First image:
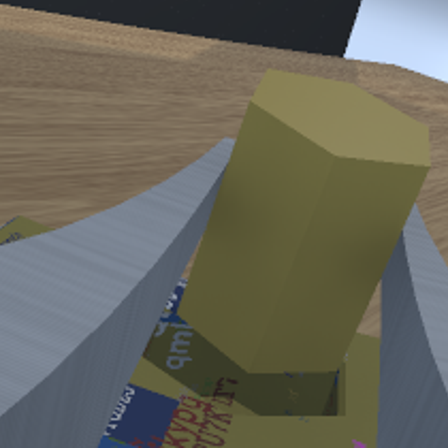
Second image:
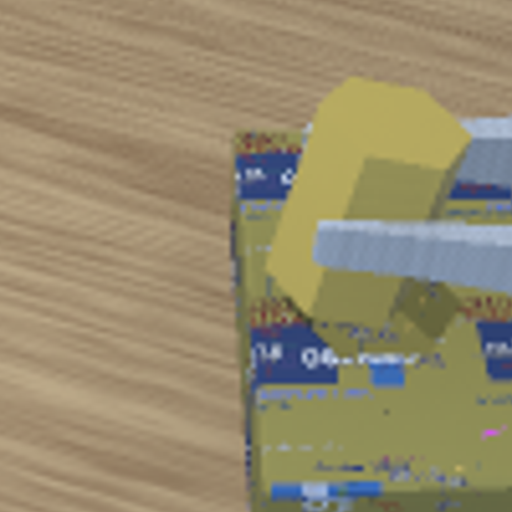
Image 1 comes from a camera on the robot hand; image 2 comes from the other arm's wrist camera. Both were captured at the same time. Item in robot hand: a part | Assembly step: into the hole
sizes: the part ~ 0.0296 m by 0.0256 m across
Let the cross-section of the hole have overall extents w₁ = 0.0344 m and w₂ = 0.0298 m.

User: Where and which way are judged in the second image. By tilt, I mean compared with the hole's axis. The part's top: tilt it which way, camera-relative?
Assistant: Toward the camera.

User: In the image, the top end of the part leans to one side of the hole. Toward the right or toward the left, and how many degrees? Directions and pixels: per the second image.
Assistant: Toward the right, 11.7°

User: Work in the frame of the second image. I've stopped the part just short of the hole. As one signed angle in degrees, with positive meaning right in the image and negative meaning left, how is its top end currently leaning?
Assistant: 11.7°

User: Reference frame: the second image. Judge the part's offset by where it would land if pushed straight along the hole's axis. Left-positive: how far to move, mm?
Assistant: -7.7 mm
